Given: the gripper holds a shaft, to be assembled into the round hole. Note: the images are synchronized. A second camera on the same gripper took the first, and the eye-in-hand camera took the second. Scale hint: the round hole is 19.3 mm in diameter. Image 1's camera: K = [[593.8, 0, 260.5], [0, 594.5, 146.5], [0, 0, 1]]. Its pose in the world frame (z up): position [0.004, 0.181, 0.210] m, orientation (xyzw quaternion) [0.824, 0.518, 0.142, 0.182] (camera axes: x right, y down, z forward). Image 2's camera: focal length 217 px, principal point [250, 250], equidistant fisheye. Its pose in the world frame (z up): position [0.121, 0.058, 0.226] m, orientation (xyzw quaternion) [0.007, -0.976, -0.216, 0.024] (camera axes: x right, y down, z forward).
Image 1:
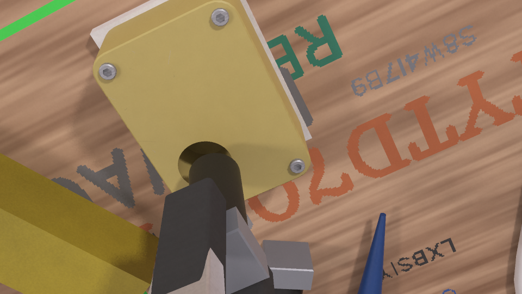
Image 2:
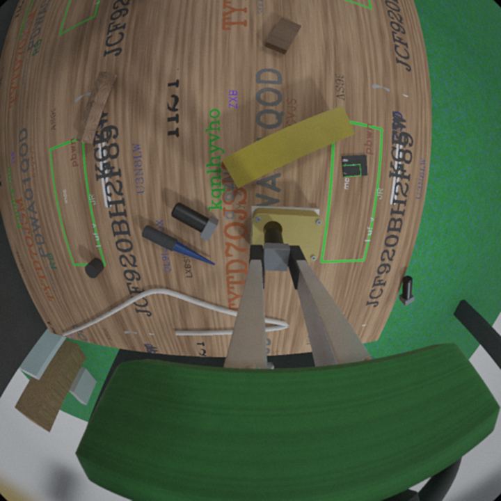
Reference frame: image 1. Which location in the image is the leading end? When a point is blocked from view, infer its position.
[214, 171]
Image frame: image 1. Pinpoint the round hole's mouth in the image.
[205, 165]
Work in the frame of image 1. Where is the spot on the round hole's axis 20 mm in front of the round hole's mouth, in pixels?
[205, 198]
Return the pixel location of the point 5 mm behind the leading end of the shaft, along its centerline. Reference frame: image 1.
[215, 180]
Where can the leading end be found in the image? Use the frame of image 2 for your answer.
[272, 235]
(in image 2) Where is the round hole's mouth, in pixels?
[272, 230]
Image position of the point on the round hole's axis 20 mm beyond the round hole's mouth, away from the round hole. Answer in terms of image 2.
[274, 237]
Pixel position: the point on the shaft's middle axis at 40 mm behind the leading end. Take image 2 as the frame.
[275, 255]
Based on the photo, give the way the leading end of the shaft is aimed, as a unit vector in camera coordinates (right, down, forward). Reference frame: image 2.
[0.04, -0.45, 0.89]
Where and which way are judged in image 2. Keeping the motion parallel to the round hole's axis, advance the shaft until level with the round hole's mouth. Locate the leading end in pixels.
[272, 233]
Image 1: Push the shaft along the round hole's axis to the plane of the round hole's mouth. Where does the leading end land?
[214, 161]
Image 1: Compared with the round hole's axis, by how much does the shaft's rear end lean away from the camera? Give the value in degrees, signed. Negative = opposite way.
0
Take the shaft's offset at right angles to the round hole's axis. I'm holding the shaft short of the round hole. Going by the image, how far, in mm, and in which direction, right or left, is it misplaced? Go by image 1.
3 mm, right
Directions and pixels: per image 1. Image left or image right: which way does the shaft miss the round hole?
Image right
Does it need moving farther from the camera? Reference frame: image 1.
Yes.
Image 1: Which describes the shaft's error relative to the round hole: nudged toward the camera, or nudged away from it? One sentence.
It's nudged toward the camera.
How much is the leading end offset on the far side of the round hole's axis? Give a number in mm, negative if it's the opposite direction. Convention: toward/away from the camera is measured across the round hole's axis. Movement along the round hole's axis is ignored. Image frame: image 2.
3
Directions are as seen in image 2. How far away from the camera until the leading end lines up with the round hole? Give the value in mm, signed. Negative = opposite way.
-3
